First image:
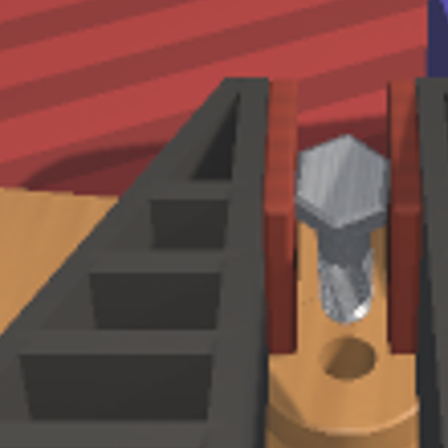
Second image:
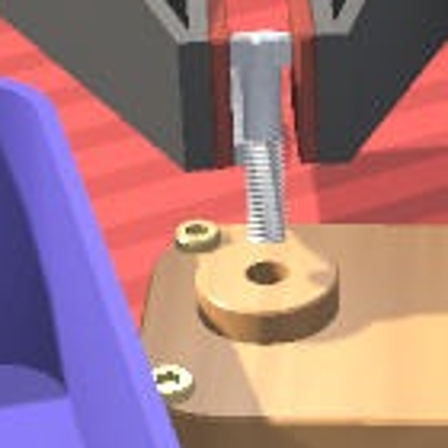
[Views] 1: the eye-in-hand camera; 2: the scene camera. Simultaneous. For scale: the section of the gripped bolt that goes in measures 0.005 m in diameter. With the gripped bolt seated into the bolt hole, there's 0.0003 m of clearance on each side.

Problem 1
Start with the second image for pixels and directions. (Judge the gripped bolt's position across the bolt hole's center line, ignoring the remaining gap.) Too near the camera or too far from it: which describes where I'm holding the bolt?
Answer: Too near the camera.
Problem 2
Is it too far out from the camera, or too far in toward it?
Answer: Too far in toward the camera, 1.9 mm.
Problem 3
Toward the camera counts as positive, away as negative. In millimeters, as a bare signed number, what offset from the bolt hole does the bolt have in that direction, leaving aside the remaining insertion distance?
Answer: 1.9
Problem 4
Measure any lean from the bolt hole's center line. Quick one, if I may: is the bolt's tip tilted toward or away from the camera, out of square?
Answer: Toward
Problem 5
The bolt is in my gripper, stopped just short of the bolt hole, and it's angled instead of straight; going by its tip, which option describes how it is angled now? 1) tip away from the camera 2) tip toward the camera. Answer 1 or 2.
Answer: 2
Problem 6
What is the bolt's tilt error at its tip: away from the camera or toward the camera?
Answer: The tip is off by 20° toward the camera.
